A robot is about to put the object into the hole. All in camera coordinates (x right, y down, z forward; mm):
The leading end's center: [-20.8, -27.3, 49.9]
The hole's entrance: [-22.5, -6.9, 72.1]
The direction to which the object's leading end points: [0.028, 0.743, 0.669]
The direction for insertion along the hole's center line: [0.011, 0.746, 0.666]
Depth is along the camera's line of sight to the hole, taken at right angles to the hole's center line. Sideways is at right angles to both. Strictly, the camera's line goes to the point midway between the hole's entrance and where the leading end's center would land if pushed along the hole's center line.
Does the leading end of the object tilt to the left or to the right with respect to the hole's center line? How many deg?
Right, 1.0°
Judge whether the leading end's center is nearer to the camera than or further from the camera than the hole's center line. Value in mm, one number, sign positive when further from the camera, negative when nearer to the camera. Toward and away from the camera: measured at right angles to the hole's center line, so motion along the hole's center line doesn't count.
-3.5
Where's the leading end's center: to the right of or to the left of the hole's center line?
Right
